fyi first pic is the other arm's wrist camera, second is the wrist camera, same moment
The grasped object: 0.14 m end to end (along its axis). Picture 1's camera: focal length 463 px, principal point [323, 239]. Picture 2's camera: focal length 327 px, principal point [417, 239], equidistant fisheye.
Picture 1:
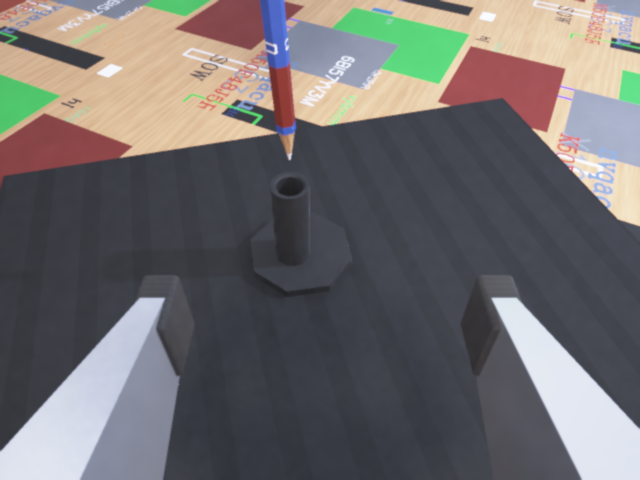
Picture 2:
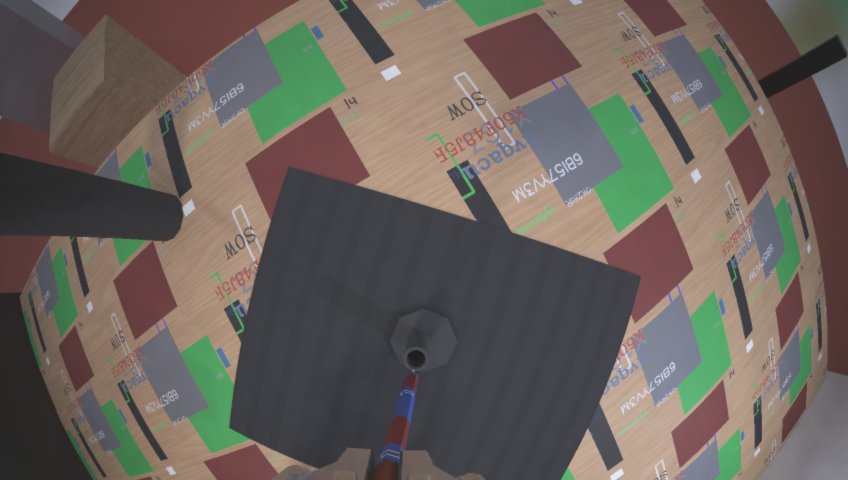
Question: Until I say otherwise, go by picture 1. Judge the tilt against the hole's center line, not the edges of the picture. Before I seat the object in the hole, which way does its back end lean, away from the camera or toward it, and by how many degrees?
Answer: Away from the camera, by 2 degrees.
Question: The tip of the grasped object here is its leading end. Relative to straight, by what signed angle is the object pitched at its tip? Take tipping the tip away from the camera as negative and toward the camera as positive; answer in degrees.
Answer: +2°
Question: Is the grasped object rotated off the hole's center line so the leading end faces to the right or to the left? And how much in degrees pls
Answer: 3 deg right
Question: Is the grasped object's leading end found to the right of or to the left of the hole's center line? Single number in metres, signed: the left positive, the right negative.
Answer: -0.0004
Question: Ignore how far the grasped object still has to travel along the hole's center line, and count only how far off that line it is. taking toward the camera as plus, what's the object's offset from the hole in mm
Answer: +2.9 mm
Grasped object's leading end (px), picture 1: [289, 159]
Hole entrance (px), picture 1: [289, 185]
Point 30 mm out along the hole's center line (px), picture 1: [287, 135]
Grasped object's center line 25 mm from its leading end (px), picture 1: [284, 111]
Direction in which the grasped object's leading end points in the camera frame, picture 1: [0.03, 0.67, 0.74]
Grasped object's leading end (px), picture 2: [413, 370]
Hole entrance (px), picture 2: [415, 359]
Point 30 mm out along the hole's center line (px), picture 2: [414, 372]
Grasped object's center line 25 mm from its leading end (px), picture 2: [410, 381]
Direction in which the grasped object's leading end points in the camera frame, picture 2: [0.05, 0.11, 0.99]
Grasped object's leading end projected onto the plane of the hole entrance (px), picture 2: [414, 362]
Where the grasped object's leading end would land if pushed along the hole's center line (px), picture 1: [290, 189]
